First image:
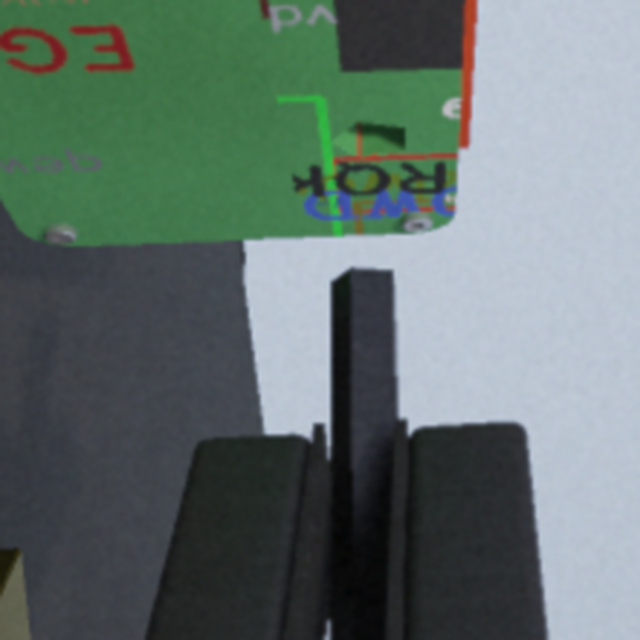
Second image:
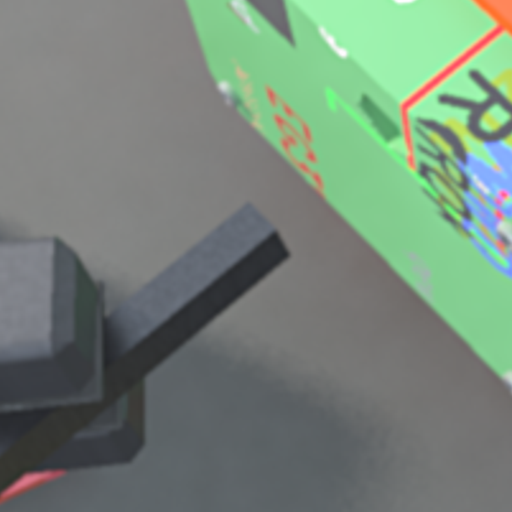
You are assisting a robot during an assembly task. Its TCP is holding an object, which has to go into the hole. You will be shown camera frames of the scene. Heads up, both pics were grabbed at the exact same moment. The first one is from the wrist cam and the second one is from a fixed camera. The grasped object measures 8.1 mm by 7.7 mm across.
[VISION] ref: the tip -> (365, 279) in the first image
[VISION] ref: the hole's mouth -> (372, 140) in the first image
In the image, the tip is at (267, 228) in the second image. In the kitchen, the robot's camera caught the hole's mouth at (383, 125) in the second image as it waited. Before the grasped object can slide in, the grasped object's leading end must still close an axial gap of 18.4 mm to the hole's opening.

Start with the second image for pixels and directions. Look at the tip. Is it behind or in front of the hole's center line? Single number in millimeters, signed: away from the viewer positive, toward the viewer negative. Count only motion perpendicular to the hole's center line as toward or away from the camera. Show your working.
The second image: tip at (267, 228), hole at (383, 125)
The first image: tip at (365, 279), hole at (372, 140)
Let g be the gap along the axis, d the offset away from the second image's camera, and s the offset downward in the second image
s ≈ 0.8 mm
In the second image it looks 18.0 mm out along the axis: 0.97 g + 0.26 d = 18.0
In the first image it looks -1.0 mm across the axis (right is positive): -0.92 d - 0.38 s = -1.0
Solving: g = 18.4 mm, d = 0.8 mm
=> +0.8
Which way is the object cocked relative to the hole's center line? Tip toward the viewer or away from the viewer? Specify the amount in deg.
0 degrees
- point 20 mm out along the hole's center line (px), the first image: (374, 290)
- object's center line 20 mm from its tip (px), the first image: (368, 449)
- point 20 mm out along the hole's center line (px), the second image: (253, 231)
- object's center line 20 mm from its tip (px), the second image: (131, 339)
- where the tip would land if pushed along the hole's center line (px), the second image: (386, 131)
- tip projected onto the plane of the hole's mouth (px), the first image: (363, 142)
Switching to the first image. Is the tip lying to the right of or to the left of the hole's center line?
left
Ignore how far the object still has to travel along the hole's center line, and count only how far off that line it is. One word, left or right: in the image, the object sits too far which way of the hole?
left
